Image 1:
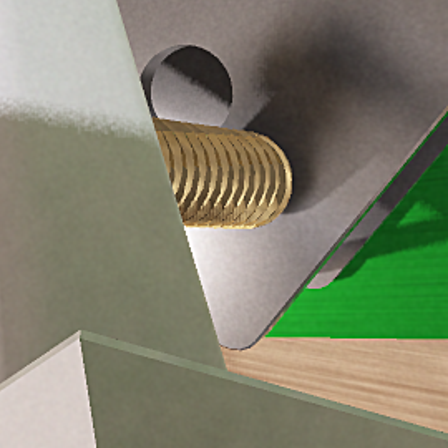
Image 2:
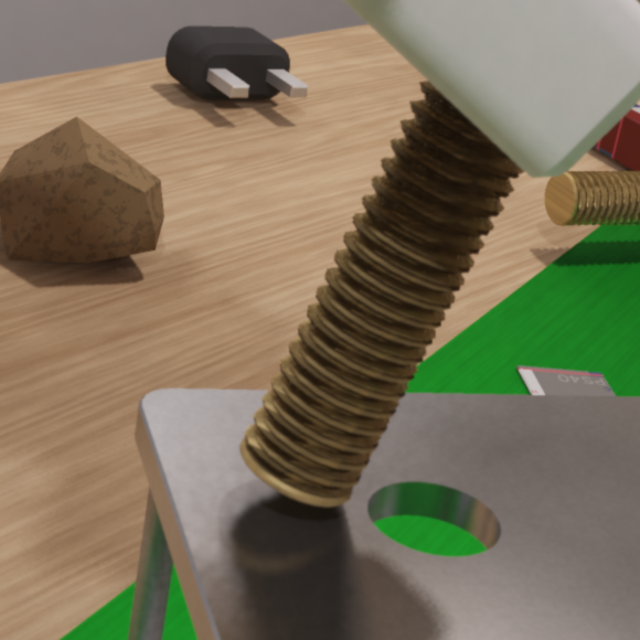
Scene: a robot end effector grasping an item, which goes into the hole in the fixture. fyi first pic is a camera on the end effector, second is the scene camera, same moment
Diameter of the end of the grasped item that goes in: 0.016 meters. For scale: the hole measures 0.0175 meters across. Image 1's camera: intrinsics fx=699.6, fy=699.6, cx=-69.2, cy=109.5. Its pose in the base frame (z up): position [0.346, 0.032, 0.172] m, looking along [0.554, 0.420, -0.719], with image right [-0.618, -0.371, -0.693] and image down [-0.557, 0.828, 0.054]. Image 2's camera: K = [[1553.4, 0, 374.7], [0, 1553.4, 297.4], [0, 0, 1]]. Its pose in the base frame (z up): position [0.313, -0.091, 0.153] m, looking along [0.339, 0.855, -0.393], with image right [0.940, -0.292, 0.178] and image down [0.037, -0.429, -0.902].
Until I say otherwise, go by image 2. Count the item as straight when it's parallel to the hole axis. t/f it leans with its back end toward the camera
false
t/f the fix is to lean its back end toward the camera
true
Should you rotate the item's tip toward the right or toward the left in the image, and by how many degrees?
Toward the right, 15°
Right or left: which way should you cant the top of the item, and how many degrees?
Left, 15 degrees
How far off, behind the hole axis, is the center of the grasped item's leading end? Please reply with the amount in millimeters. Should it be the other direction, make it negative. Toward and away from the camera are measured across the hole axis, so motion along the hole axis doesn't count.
-2.5
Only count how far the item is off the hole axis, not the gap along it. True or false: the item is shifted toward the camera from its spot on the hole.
True
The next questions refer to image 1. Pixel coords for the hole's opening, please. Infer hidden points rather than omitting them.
(182, 93)
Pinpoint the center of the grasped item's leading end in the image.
(248, 180)
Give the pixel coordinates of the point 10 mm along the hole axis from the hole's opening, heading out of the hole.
(157, 96)
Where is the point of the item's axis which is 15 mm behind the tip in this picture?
(189, 175)
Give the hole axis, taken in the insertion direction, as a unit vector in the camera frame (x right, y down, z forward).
[0.69, -0.05, 0.72]
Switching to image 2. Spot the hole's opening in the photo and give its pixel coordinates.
(434, 517)
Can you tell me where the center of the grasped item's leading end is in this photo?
(293, 472)
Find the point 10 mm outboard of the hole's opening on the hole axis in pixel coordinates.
(449, 450)
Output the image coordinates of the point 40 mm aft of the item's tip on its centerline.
(436, 196)
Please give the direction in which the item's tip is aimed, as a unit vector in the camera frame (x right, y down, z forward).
[-0.44, 0.85, 0.28]
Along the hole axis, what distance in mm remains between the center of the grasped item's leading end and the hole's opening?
3.7 mm
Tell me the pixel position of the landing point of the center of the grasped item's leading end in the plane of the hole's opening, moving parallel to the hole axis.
(288, 497)
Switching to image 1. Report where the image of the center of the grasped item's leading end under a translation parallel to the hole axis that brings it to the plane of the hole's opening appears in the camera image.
(256, 177)
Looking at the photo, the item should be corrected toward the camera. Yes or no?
No
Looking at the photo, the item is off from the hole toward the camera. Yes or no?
Yes
